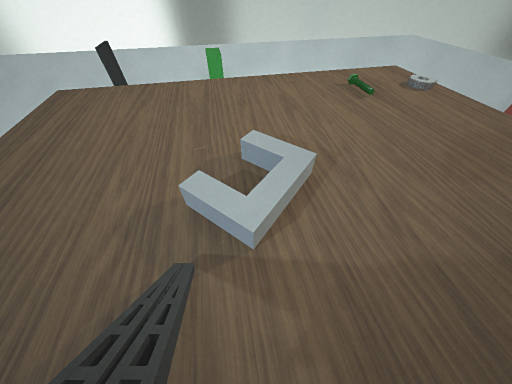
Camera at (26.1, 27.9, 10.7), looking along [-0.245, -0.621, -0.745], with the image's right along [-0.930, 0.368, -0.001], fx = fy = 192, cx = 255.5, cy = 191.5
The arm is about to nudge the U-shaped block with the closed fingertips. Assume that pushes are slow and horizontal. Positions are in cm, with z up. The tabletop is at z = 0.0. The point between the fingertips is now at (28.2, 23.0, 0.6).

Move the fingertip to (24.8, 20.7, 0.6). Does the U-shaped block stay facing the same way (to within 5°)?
Yes
